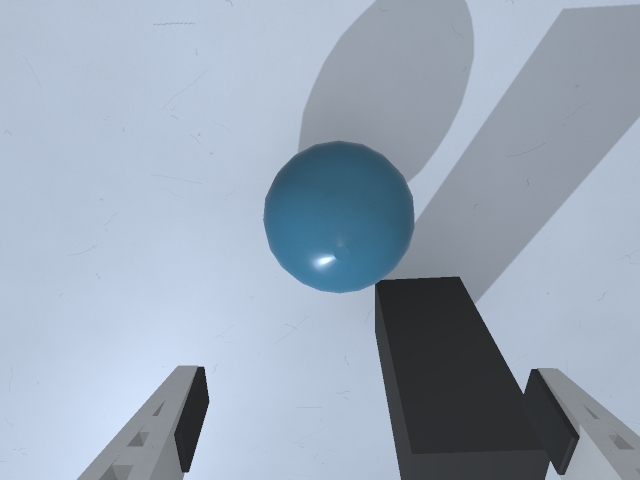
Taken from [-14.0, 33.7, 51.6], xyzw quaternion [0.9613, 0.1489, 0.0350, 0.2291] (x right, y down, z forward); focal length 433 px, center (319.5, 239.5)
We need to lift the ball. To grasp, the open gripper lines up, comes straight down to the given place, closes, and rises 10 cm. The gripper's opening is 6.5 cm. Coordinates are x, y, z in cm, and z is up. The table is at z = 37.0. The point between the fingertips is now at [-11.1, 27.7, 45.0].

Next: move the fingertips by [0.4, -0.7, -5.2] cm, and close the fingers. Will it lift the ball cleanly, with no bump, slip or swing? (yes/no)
no

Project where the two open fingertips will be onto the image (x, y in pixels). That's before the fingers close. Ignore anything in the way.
[252, 280] and [455, 282]

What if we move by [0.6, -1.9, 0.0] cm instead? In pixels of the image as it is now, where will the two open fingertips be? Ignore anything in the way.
[217, 450] and [505, 452]
